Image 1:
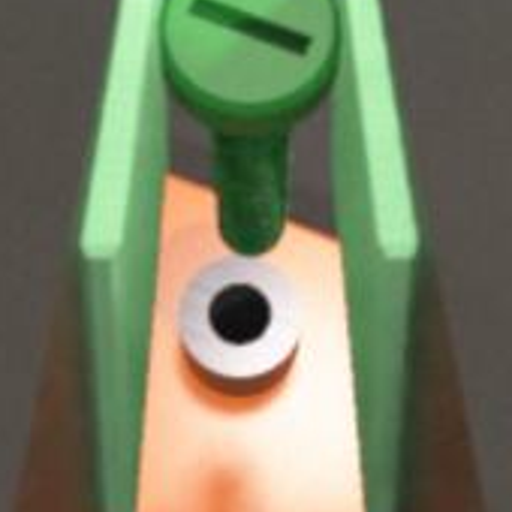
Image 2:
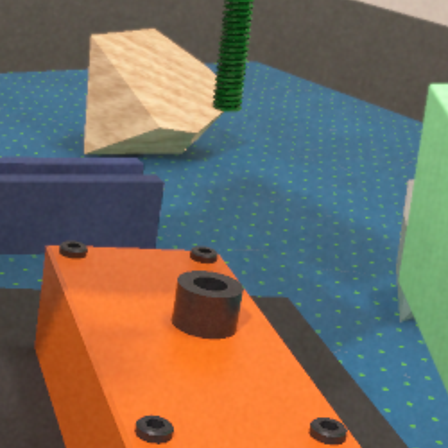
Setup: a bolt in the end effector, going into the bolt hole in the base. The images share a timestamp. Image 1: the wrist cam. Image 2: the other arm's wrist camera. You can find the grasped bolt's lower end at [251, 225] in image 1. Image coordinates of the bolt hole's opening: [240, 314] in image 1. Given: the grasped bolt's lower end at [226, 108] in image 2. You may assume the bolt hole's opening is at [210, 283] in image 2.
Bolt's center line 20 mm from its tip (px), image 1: [250, 142]
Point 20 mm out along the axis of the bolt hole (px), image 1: [238, 253]
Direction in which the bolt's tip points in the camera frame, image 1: [-0.01, 0.45, 0.89]
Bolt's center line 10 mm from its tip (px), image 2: [232, 58]
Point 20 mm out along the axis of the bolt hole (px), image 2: [224, 193]
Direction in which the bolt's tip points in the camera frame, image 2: [-0.07, 0.95, 0.31]
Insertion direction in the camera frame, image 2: [-0.11, 0.95, 0.29]
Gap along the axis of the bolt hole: 38.5 mm
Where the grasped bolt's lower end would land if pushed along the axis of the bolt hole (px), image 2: [199, 288]
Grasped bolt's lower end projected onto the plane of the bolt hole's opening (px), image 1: [251, 350]
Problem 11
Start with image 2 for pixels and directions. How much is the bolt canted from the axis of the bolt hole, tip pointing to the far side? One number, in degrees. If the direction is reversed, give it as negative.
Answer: 1.8
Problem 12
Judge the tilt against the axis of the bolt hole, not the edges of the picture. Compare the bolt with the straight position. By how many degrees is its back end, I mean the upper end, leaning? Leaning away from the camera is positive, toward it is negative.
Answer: -1.8°
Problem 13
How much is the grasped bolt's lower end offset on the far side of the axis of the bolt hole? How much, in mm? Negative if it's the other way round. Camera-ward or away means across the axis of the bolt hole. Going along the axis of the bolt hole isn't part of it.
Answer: -3.7
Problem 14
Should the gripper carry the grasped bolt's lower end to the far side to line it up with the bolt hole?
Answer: Yes
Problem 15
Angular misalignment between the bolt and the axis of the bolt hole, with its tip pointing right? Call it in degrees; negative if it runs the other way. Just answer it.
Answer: 2.2
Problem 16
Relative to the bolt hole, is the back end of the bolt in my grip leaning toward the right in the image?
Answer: No
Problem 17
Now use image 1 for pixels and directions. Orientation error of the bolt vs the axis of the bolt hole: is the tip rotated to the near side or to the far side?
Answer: Far side
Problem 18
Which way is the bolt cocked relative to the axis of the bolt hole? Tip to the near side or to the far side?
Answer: Far side
